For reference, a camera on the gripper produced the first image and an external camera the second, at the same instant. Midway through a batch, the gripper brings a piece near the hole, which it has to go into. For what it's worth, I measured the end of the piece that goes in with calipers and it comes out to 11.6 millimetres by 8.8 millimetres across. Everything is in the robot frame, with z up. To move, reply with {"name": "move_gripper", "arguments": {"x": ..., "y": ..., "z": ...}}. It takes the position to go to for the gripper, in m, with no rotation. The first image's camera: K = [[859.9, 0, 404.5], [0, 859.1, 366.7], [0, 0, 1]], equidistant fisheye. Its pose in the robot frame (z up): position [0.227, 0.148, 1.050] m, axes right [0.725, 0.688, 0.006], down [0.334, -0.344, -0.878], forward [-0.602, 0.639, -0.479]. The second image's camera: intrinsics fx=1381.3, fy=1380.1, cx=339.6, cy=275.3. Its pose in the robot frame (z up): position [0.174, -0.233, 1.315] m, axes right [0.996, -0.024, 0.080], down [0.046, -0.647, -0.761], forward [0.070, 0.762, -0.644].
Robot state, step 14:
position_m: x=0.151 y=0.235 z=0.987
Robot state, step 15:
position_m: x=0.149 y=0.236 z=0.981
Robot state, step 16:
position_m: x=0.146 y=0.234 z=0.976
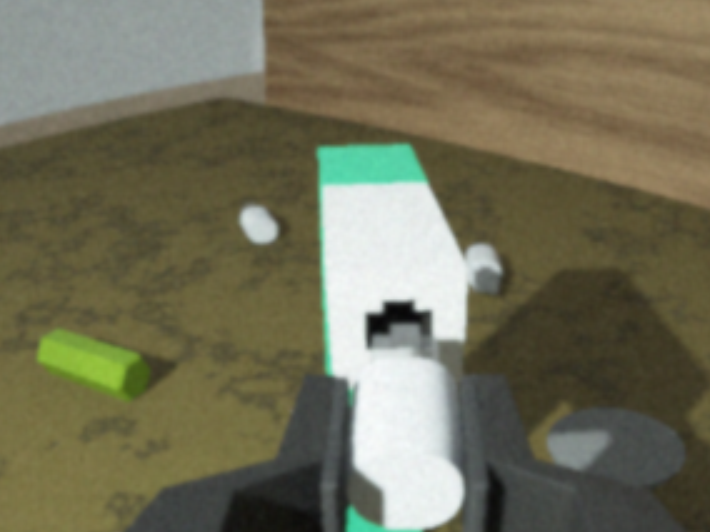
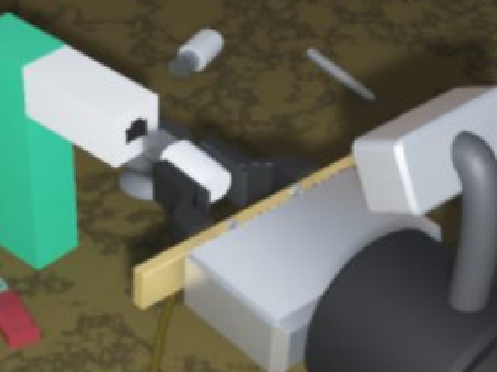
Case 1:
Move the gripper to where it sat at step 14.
{"name": "move_gripper", "arguments": {"x": 0.151, "y": 0.235, "z": 0.987}}
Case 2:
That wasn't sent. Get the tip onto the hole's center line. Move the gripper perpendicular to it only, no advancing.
{"name": "move_gripper", "arguments": {"x": 0.146, "y": 0.234, "z": 0.976}}
